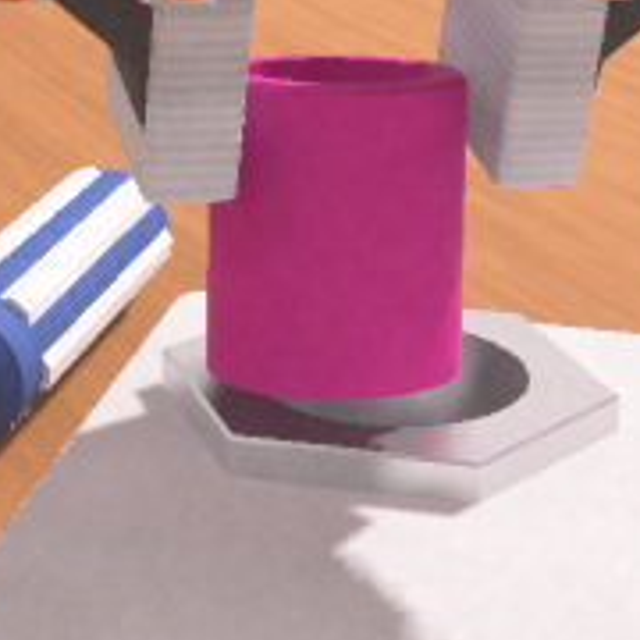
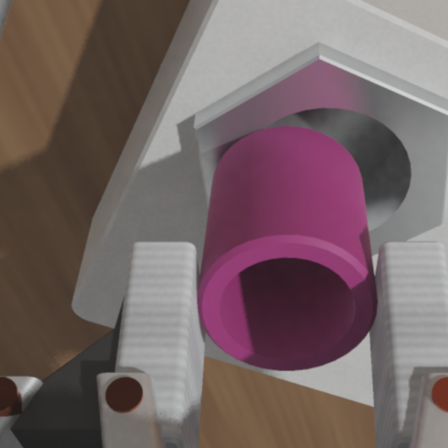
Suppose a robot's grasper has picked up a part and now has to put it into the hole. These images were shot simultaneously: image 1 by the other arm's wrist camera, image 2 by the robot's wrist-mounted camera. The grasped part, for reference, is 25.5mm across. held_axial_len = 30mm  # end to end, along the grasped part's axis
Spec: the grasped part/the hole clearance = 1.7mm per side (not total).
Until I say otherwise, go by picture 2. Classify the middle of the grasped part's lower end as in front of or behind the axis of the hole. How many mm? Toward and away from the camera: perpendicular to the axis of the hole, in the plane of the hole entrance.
Behind, 1 mm

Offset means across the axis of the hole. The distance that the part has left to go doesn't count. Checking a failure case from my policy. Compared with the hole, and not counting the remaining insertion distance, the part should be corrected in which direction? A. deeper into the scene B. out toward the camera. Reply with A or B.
B

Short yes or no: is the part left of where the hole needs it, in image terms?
Yes

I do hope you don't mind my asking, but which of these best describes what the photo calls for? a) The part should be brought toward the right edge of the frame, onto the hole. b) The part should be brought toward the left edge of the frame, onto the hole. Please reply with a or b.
a

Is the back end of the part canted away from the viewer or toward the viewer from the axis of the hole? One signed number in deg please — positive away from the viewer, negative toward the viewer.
-7

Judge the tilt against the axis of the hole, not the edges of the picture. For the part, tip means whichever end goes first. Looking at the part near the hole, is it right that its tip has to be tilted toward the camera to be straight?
Yes

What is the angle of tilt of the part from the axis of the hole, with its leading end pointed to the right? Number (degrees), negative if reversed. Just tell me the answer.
0
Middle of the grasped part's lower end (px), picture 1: (333,364)
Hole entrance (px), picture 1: (388,369)
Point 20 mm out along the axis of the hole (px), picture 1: (399,182)
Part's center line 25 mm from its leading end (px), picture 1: (337,118)
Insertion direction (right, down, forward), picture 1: [-0.06, 0.97, 0.24]
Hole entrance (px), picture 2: (324,179)
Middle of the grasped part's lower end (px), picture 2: (287,192)
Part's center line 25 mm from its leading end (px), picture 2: (287,288)
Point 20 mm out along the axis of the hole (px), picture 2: (329,263)
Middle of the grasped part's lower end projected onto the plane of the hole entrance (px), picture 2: (287,186)
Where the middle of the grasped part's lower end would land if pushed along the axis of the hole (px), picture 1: (333,379)
